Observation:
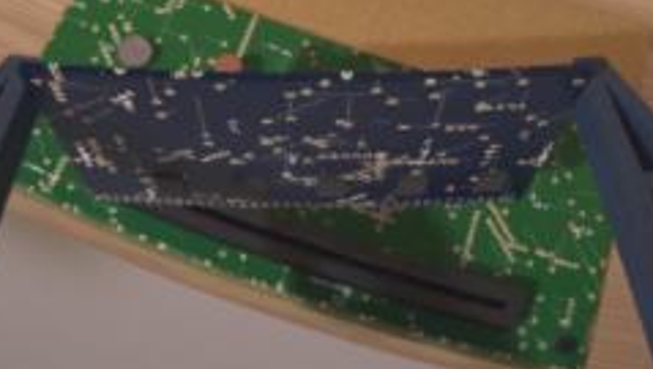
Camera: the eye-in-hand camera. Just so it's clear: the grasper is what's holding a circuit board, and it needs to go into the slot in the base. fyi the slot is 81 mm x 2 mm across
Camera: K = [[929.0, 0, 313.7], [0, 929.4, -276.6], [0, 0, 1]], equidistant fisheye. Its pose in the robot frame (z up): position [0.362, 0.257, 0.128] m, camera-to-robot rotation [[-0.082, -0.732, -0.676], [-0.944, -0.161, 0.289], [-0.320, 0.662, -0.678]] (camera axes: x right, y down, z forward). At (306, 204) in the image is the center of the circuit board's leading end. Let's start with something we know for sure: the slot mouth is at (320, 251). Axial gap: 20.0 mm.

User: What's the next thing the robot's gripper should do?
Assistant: Swing the circuit board's rear end 6° right and 4° down in the image, pivoting on its leading end. Twist it 19° clockwise, as seen from its rear end. Move the circuit board 4.7 mm right and 5.2 mm down in the image. Then slide it straight in.
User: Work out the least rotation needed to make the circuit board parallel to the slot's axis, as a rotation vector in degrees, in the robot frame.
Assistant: [0, -2, -7]
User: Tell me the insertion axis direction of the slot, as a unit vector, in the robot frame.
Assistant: [-0.98, 0.19, 0.00]
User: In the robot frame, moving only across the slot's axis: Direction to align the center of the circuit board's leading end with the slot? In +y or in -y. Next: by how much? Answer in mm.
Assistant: -y, 6.0 mm
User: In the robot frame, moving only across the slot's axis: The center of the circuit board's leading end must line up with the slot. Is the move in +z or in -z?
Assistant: +z
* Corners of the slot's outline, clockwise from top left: (145, 181), (500, 299), (498, 308), (141, 189)
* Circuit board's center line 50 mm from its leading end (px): (304, 95)
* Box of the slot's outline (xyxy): [141, 181, 500, 308]
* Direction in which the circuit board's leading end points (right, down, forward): [0.00, 0.74, 0.67]
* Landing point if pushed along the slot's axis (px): (297, 227)
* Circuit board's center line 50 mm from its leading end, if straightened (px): (339, 119)
